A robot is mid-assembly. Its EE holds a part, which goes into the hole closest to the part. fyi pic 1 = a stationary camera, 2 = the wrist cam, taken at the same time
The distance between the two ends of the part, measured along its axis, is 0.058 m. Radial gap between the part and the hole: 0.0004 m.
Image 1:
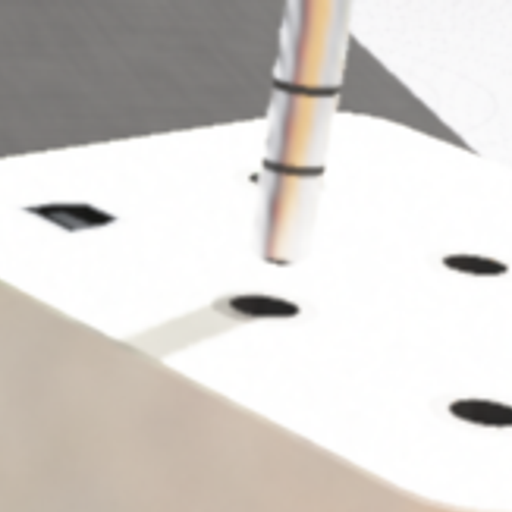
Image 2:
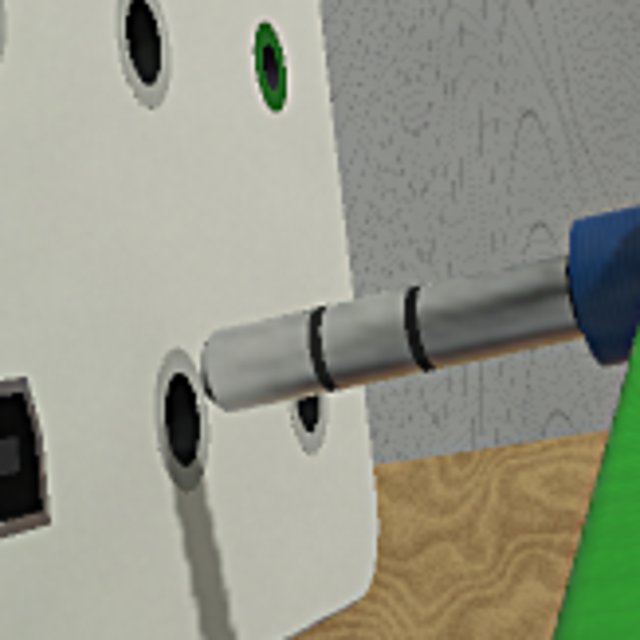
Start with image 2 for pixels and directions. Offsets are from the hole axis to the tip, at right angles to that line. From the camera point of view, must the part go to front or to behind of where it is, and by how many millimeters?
To behind, 2 mm

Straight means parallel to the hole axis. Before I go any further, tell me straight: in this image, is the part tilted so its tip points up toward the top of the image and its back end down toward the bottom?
No

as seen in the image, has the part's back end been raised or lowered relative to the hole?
it's been raised.

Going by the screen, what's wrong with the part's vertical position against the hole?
It's high

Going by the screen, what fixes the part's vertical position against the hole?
Bring it lower

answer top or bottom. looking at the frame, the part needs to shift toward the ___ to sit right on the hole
bottom

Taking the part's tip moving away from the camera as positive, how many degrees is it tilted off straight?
2°

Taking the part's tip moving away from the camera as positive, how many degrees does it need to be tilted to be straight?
-2°
